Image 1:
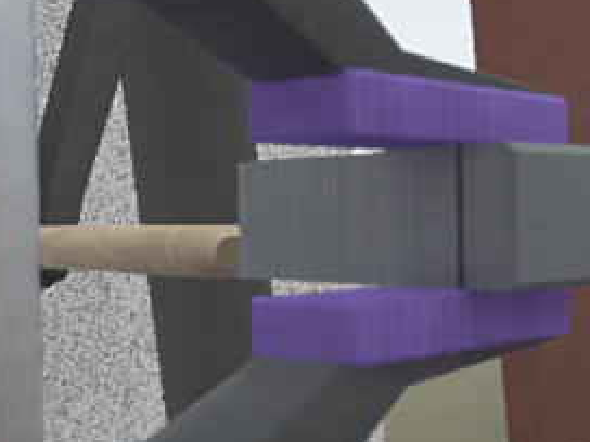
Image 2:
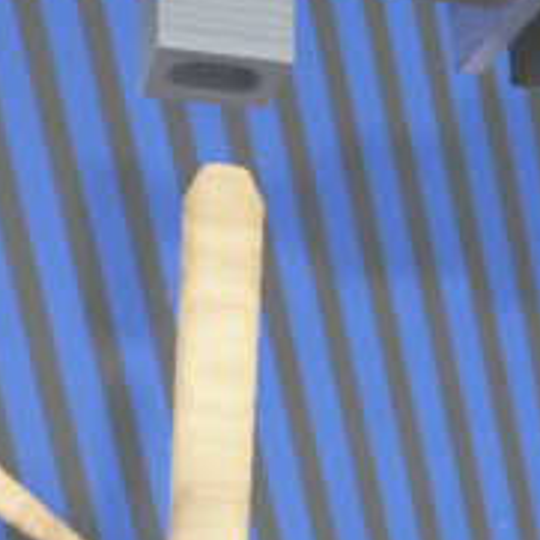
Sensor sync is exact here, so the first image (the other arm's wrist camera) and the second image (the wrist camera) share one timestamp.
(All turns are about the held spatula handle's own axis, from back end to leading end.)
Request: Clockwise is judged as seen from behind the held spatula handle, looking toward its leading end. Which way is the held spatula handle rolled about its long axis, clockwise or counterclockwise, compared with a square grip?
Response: Clockwise
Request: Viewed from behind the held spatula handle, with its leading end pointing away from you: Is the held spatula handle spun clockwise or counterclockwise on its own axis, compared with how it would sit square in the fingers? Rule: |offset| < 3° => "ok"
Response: Clockwise
